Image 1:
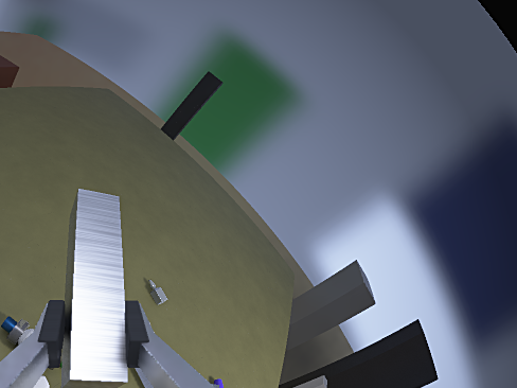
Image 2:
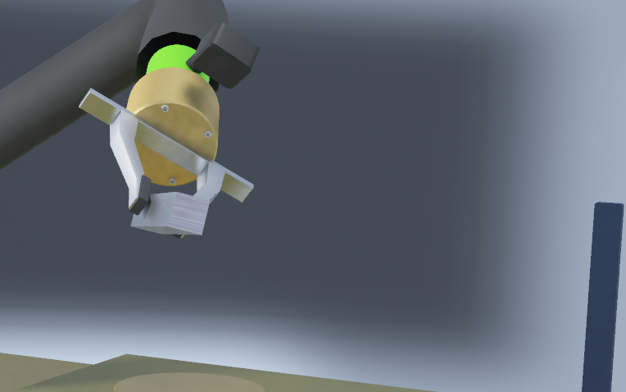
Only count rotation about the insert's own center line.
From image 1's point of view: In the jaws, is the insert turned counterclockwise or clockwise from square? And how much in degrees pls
Clockwise, 15°

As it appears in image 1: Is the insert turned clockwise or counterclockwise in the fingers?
Clockwise

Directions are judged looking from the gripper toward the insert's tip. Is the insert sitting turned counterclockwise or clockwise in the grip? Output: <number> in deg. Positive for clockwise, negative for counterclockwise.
15

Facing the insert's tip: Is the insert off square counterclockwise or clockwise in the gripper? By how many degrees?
Counterclockwise, 15°
